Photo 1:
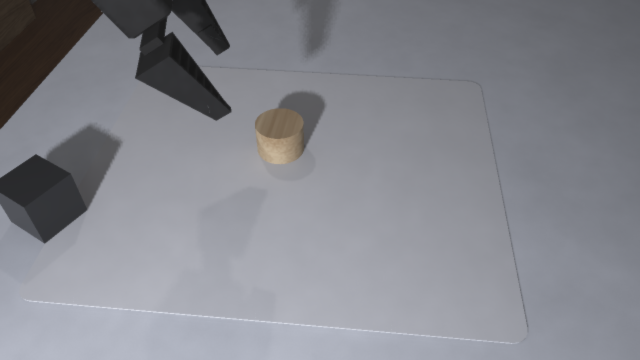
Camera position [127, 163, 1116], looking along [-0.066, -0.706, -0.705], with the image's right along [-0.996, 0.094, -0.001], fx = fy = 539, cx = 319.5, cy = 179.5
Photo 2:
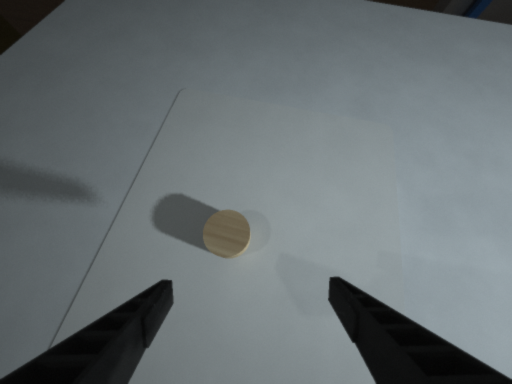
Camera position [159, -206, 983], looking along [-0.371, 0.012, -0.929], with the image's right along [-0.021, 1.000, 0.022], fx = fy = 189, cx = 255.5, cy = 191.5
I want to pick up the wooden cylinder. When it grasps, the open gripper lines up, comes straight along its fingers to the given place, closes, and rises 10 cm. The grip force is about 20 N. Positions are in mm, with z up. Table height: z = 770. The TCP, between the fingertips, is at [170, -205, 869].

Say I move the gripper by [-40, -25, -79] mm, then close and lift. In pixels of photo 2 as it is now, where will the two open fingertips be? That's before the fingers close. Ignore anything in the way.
[186, 236] and [269, 235]

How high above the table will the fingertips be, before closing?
20 mm

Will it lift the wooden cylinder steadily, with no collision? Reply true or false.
true

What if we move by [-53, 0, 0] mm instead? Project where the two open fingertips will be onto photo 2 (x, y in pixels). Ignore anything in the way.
[188, 198] and [318, 197]

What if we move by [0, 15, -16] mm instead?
[207, 288] and [342, 286]

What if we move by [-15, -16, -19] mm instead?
[163, 261] and [290, 259]

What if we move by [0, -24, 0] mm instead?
[128, 290] and [284, 287]
